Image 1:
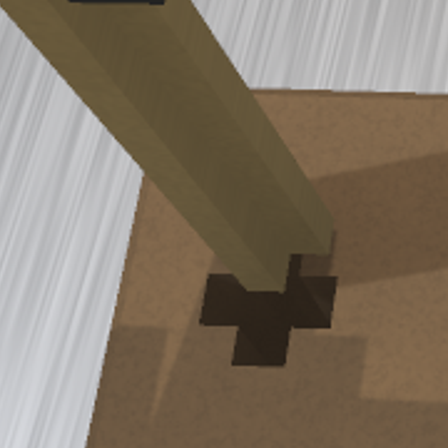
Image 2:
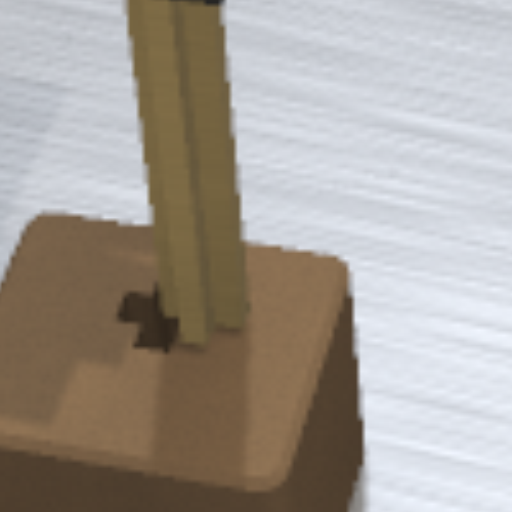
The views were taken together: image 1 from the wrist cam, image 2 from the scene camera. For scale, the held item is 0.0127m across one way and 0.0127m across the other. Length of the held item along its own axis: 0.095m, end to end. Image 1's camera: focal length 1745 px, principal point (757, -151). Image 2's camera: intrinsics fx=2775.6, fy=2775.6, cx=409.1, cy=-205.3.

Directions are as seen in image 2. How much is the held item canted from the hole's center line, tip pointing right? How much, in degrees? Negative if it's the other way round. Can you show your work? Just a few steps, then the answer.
Tip at (206, 312)
50 mm back along its center line: (181, 75)
If it were straight, that would be at (175, 86)
The difference has a component of 7.4 px right
At about 7.11 px/mm, that's 7.4 / 7.11 = 1.0 mm
Its upper end leans asin(1.0 / 50) = 1° that way, so its tip points left
So: -1

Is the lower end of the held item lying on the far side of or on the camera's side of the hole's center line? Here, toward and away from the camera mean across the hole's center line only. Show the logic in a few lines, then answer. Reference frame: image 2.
Image 2: tip at (206, 312), hole at (165, 312)
Image 1: tip at (275, 235), hole at (268, 300)
Let g be the gap along the axis, d the offset away from image 2's camera, and s the offset to the right in image 2
s ≈ 6.3 mm
In image 2 it looks -1.0 mm out along the axis: 0.63 g + 0.77 d - 0.01 s = -1.0
In image 1 it looks 4.5 mm across the axis (right is positive): -0.95 d + 0.31 s = 4.5
Solving: g = 1.8 mm, d = -2.7 mm
So: Camera's side

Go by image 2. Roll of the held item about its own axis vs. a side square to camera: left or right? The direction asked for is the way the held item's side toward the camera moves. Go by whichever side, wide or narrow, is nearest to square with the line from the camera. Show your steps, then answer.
Across its tip, its midline runs from (167, 305) to (246, 319)
Square to the camera, that would run from (165, 317) to (248, 307)
So it's rolled about 22° left
So: Left

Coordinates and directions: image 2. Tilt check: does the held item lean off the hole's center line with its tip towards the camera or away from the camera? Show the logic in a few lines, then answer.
Tip at (206, 312)
50 mm back along its center line: (181, 75)
If it were straight, that would be at (175, 86)
The difference has a component of 10.3 px away from the camera
At about 5.12 px/mm, that's 10.3 / 5.12 = 2.0 mm
Its upper end leans asin(2.0 / 50) = 2° that way, so its tip points towards the camera
So: Towards
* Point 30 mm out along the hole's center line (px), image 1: (203, 208)
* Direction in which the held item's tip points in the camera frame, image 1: [0.01, 0.52, 0.85]
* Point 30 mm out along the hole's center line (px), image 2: (145, 182)
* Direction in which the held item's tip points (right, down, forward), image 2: [0.03, 0.79, 0.62]
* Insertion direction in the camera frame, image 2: [0.04, 0.76, 0.65]
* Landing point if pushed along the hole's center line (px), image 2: (207, 319)
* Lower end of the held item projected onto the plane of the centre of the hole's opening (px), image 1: (278, 240)

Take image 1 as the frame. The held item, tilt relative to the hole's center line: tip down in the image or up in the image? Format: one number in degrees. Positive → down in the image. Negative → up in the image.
0
